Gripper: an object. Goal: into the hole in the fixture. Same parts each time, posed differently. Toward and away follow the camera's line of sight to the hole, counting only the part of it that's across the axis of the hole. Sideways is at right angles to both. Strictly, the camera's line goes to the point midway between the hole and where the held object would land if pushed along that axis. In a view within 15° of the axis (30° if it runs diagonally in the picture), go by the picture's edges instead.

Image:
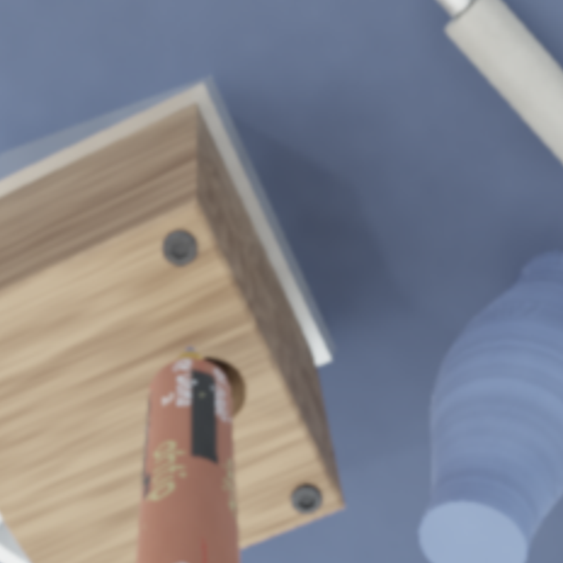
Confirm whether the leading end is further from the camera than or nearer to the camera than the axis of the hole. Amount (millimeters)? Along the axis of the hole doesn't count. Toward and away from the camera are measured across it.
Nearer, 9 mm

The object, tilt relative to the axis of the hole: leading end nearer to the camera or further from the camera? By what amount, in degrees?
Further, 1 deg

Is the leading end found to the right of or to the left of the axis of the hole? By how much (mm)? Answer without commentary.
Left, 3 mm

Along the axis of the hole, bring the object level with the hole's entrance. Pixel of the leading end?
(190,343)

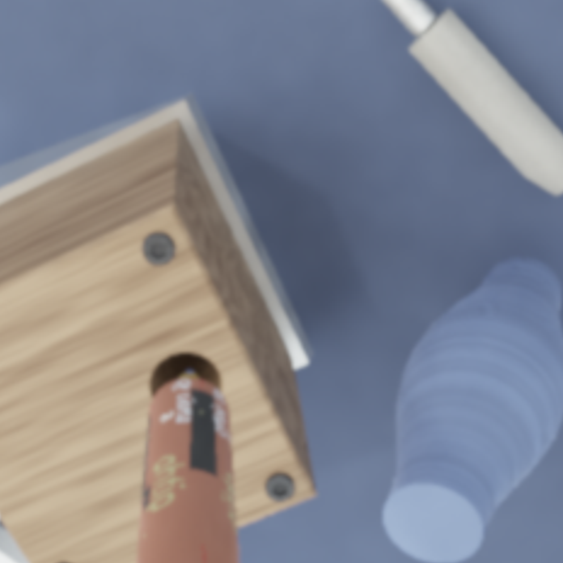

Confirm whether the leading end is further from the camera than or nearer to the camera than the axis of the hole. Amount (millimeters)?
Nearer, 10 mm

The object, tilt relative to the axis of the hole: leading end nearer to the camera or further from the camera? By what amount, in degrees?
Further, 2 deg

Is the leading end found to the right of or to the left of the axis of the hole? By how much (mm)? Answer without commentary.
Right, 1 mm

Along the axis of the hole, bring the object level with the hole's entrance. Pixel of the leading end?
(190,337)

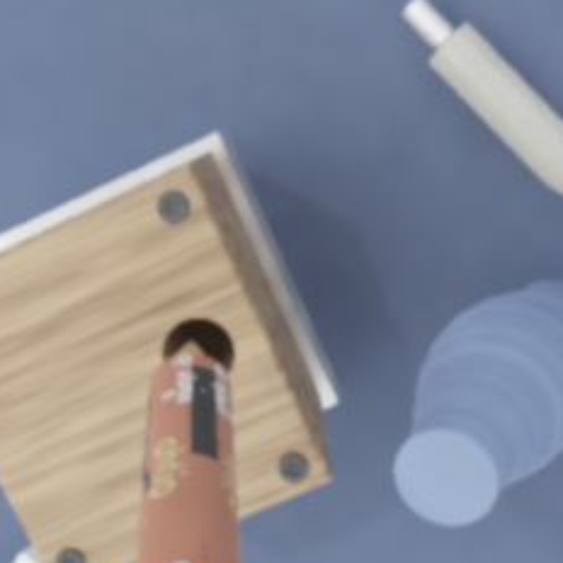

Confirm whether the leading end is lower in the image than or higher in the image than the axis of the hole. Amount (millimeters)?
Higher, 5 mm

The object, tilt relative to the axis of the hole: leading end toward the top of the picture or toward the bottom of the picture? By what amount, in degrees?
Up, 13 deg

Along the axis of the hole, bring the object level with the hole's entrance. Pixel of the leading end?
(198,325)

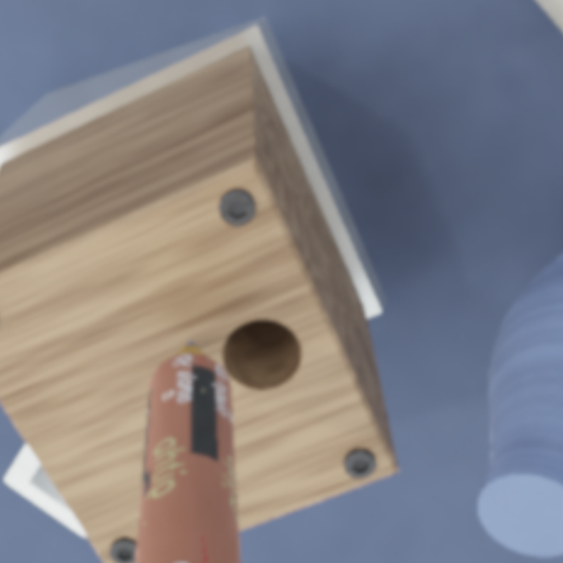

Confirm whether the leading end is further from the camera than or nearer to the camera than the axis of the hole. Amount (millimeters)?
Nearer, 3 mm

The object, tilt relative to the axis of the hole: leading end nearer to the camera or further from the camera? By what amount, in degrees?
Further, 4 deg

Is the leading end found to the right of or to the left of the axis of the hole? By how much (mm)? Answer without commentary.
Left, 12 mm

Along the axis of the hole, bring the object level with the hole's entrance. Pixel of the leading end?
(191,341)

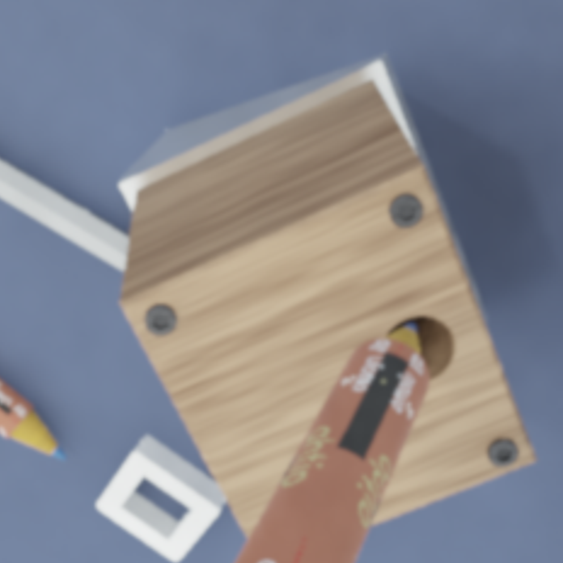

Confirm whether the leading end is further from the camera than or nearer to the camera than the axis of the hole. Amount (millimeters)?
Nearer, 15 mm

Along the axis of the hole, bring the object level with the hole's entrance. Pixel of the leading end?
(392,276)

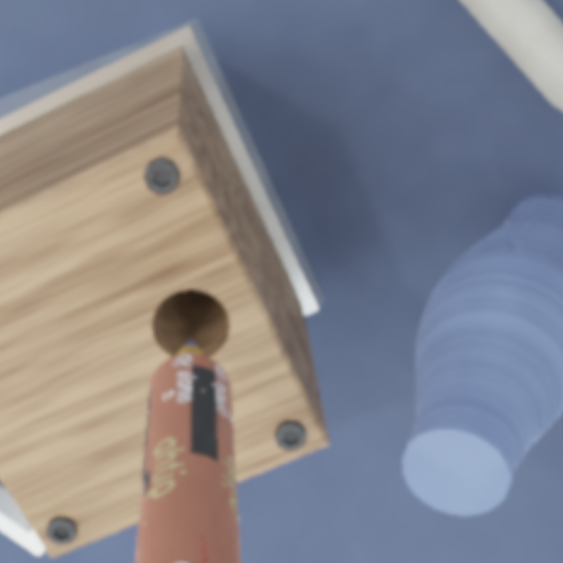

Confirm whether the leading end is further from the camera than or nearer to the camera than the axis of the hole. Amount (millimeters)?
0 mm

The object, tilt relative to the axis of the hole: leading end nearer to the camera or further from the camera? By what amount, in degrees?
0 deg

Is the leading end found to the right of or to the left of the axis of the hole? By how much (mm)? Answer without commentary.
0 mm

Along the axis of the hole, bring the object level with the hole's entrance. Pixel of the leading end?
(191,326)

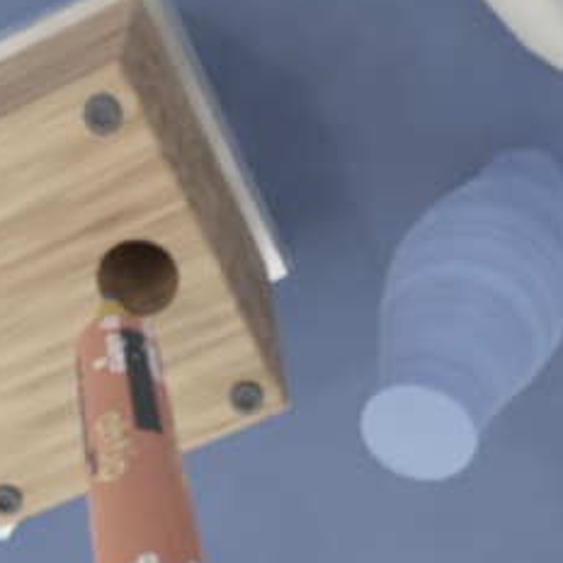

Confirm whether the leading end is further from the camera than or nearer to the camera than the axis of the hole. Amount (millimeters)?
Further, 4 mm

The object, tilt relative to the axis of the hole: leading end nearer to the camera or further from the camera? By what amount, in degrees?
Nearer, 4 deg

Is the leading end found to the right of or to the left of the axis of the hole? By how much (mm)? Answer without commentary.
Left, 4 mm

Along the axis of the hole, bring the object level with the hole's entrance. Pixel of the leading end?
(108,297)

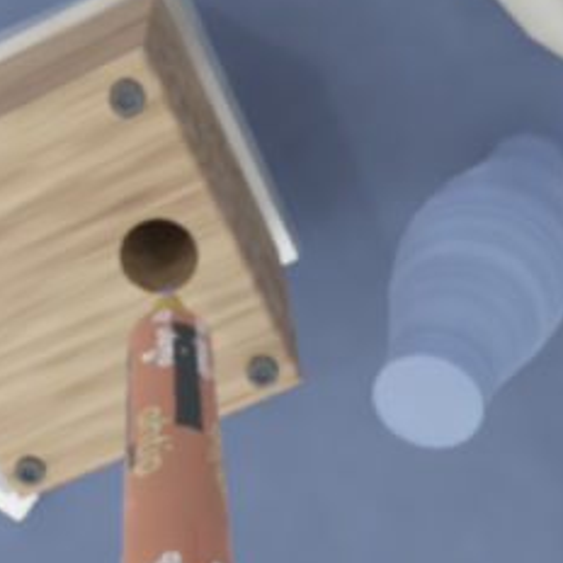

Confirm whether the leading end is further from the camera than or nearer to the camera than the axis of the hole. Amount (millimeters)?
Further, 2 mm

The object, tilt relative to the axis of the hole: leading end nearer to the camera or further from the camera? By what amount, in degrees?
Nearer, 6 deg

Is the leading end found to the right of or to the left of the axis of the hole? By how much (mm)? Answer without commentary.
Right, 2 mm

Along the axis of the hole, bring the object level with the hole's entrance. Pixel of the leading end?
(169,269)
